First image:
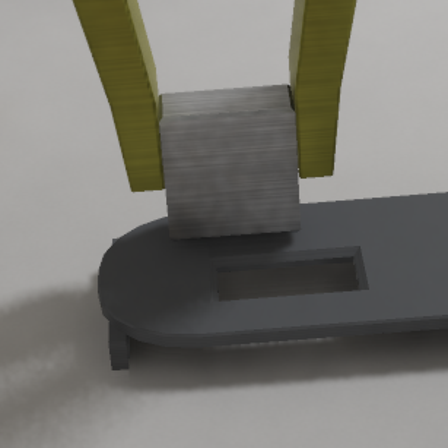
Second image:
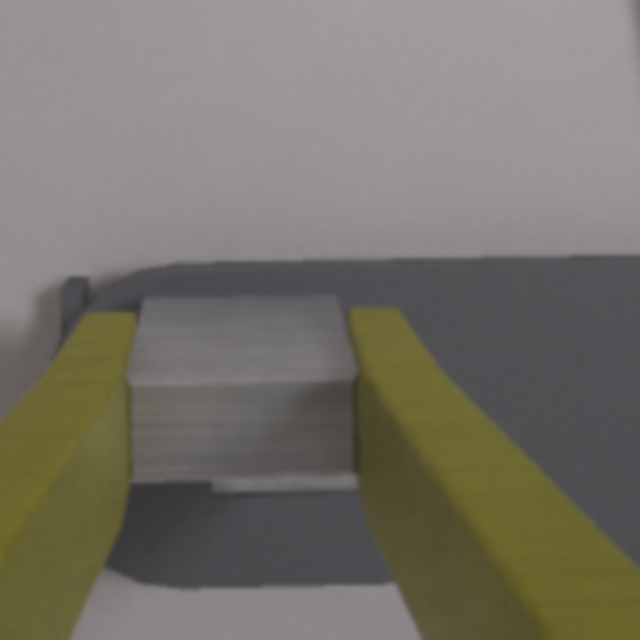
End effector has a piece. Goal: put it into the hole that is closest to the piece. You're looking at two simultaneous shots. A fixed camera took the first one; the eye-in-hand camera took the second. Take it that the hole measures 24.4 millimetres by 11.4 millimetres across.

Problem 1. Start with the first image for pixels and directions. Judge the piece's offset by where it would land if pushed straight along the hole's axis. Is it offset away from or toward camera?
Away

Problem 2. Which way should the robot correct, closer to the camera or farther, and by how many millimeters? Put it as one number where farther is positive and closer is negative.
-15.4 mm
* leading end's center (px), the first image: x=234, y=222
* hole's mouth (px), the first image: x=287, y=273
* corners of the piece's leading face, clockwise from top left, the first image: x=173, y=214, x=293, y=205, x=297, y=231, x=173, y=240
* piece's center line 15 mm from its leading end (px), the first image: x=229, y=150
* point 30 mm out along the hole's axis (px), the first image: x=277, y=121
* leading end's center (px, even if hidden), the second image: x=240, y=337
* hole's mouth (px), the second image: x=308, y=455
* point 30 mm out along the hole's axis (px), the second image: x=328, y=604
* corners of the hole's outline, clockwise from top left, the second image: x=211, y=411, x=404, y=407, x=405, y=498, x=211, y=502
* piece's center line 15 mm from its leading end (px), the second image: x=241, y=388
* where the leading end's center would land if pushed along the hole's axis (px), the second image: x=240, y=332
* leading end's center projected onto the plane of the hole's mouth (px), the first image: x=234, y=230
